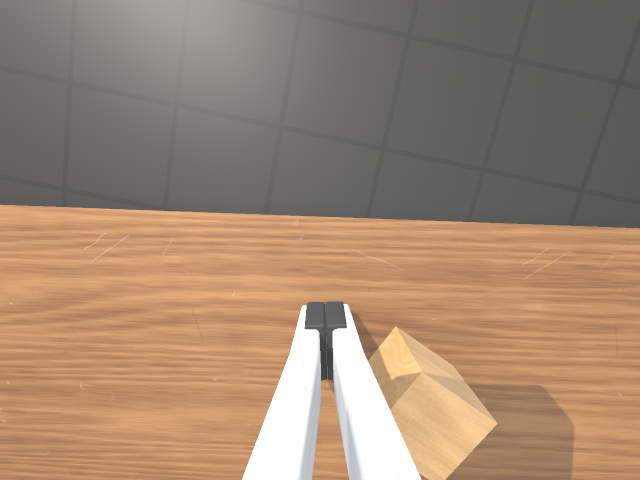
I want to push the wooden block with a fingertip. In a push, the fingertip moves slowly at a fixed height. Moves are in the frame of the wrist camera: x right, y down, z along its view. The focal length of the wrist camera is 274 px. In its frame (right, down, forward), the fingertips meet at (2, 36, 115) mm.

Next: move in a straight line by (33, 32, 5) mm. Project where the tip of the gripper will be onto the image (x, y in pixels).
(400, 397)

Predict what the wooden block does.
It slides, and turns counterclockwise by about 40° (seen from above).
